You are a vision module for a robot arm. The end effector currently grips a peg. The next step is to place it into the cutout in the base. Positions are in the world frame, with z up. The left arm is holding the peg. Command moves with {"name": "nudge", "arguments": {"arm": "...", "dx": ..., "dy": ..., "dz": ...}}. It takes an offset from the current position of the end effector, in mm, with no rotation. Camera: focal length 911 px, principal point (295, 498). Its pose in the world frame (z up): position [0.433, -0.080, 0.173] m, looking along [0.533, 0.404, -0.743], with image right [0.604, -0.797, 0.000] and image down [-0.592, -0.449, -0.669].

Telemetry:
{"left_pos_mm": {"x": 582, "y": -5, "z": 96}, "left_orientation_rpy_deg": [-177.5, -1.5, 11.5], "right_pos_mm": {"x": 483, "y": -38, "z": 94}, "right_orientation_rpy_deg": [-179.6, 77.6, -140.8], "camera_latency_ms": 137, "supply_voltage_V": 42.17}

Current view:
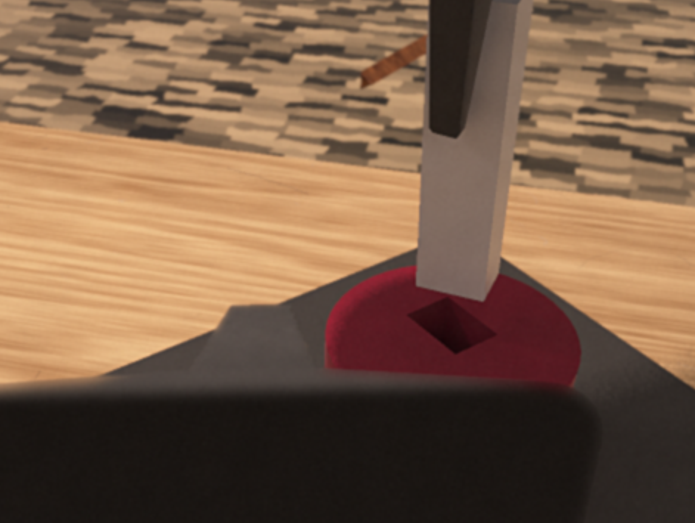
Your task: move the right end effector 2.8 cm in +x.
{"name": "nudge", "arguments": {"arm": "right", "dx": 28, "dy": 0, "dz": 0}}
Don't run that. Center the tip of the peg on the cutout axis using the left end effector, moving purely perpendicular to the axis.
{"name": "nudge", "arguments": {"arm": "left", "dx": 0, "dy": 0, "dz": 0}}
